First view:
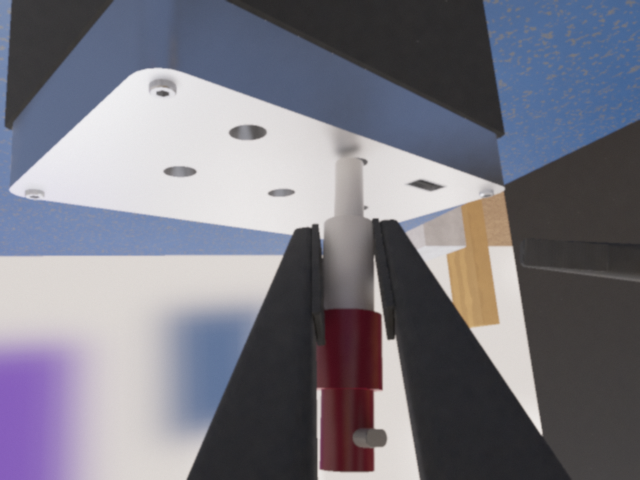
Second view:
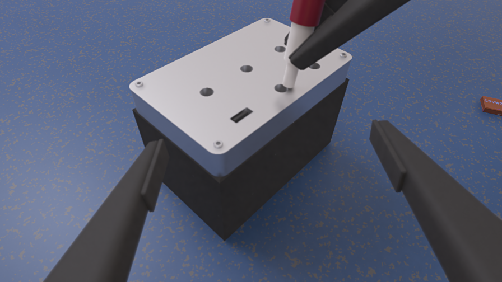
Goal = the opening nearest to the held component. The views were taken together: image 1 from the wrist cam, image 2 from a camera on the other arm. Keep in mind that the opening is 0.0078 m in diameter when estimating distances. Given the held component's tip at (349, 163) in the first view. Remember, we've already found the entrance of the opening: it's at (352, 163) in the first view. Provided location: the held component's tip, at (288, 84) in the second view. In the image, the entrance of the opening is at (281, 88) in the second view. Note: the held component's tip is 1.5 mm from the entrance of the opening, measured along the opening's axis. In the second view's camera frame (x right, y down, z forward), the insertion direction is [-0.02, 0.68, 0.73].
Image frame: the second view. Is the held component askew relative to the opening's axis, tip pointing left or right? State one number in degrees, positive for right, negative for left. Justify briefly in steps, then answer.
Tip at (288, 84)
30 mm back along its center line: (301, 32)
If it were straight, that would be at (295, 34)
The difference has a component of 5.7 px right
At about 2.06 px/mm, that's 5.7 / 2.06 = 2.8 mm
Its back end leans asin(2.8 / 30) = 5° that way, so its tip points left
Answer: -5
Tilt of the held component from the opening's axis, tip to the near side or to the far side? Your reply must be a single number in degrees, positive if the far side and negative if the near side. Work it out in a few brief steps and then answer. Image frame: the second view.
If it were straight, the held component would be seen about 54° from end-on
It's seen about 61° from end-on
Its back end leans 61 - 54 = 7° to the far side, so its tip points to the near side
Answer: -7
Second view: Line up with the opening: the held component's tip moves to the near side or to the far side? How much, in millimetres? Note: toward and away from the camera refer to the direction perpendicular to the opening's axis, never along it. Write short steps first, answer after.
The second view: tip at (288, 84), opening at (281, 88)
The first view: tip at (349, 163), opening at (352, 163)
Let g be the gap along the axis, d the offset away from the second view's camera, and s the offset to the right in the second view
s ≈ 3.8 mm
In the second view it looks 2.2 mm out along the axis: 0.8 g + 0.6 d - 0.01 s = 2.2
In the first view it looks -0.7 mm across the axis (right is positive): -0.97 d + 0.26 s = -0.7
Solving: g = 1.5 mm, d = 1.7 mm
Answer: Near side, 1.7 mm
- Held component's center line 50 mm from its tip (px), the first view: (347, 384)
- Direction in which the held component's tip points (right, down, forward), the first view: [0.02, -0.95, 0.32]
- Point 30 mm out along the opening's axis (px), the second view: (286, 38)
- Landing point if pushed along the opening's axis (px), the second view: (288, 87)
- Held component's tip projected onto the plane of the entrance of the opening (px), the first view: (348, 157)
